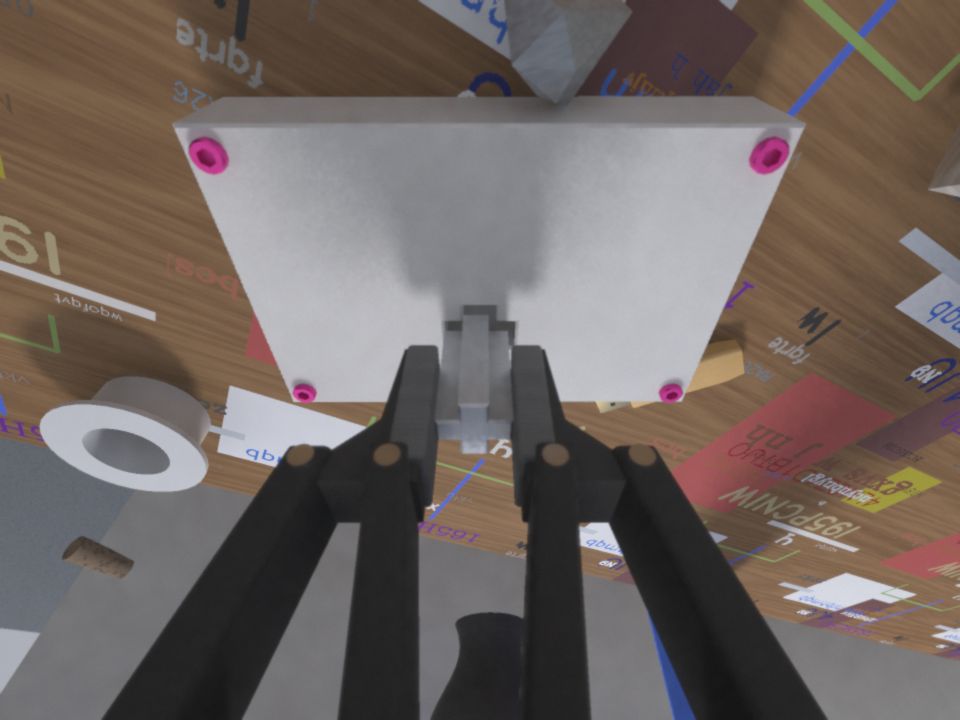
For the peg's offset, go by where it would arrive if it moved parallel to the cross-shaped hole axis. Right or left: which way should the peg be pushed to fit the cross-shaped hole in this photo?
It should be pushed to the right.
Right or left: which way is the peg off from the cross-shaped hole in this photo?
It's off to the left.
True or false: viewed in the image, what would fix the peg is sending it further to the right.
True
